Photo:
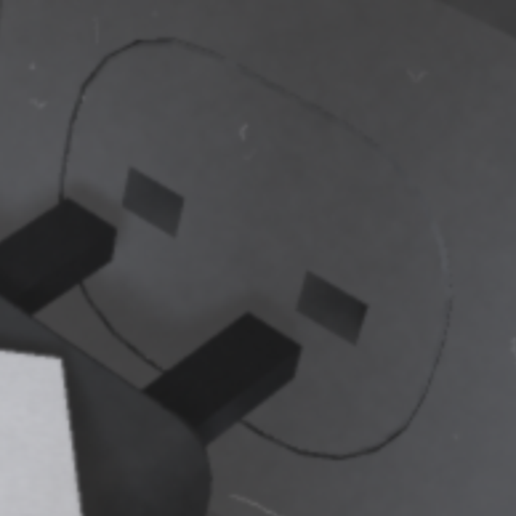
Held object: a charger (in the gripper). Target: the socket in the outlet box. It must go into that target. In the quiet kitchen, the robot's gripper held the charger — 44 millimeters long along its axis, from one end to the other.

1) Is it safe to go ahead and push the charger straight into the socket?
No. Swing the charger's tail end 3° up in the image and 5° towards the camera, pivoting on its tip. Move the charger 1.3 mm away from the camera. Then push it straight in.
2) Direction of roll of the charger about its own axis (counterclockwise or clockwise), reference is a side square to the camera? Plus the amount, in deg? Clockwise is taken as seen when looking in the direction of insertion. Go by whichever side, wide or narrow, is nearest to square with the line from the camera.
Counterclockwise, 32°
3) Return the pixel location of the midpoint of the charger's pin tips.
[181, 282]
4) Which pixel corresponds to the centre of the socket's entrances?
[239, 253]
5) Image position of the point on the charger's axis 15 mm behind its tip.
[75, 358]
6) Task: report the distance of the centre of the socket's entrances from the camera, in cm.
20.0 cm
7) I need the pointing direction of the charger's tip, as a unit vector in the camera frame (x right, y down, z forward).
[0.72, -0.52, 0.47]
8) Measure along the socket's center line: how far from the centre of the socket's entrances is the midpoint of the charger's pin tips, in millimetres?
9.9 mm
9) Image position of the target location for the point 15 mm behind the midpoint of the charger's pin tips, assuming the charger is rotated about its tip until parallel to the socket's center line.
[77, 345]
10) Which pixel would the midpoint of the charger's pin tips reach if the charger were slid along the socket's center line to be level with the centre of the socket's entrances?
[246, 244]
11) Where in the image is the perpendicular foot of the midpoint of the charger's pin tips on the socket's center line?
[175, 292]
